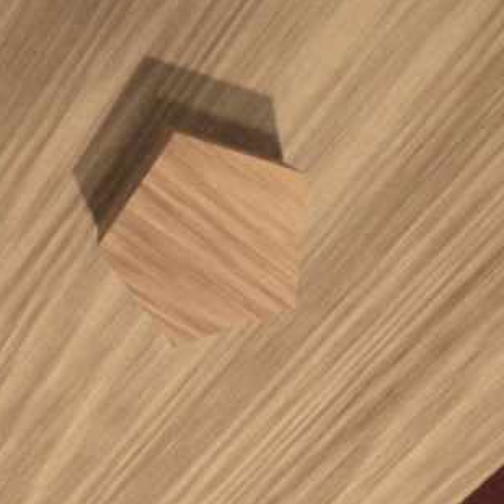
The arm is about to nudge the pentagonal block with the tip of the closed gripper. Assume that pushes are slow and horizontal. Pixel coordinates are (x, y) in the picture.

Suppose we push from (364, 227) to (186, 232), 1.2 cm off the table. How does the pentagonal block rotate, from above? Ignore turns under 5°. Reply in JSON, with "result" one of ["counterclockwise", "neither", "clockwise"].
{"result": "neither"}
